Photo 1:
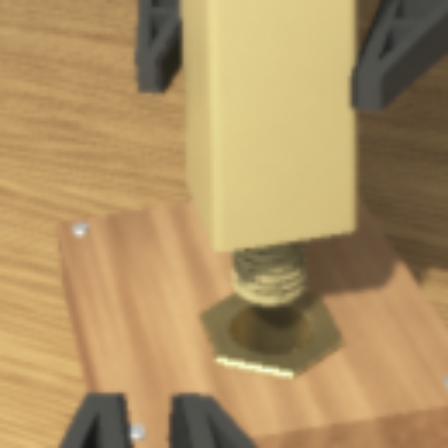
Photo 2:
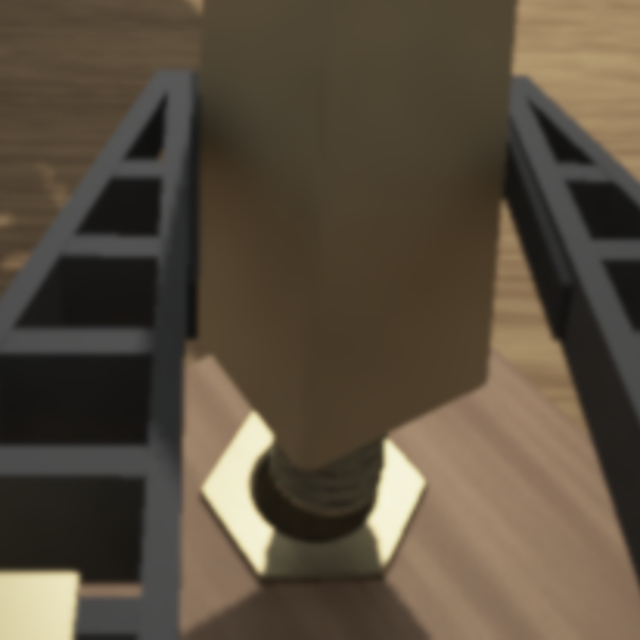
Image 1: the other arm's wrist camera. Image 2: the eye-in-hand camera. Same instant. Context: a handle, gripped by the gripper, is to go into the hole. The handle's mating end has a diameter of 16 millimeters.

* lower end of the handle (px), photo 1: [269, 283]
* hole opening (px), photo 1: [270, 325]
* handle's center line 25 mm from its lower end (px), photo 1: [267, 187]
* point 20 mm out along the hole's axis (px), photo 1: [272, 251]
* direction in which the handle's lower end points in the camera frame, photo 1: [0.12, 0.83, 0.55]
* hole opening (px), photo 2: [313, 484]
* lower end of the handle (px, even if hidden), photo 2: [327, 467]
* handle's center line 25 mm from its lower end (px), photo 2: [335, 324]
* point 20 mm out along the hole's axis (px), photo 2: [314, 377]
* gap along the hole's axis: 8 mm
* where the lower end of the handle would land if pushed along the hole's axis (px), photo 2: [326, 510]
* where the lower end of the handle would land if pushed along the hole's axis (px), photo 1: [268, 312]
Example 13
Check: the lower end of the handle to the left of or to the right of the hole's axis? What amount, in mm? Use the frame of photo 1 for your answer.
0 mm
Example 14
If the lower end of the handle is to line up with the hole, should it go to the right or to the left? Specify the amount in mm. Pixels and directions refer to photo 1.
0 mm
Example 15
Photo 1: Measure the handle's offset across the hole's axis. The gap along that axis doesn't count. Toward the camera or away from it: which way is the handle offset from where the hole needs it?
Away
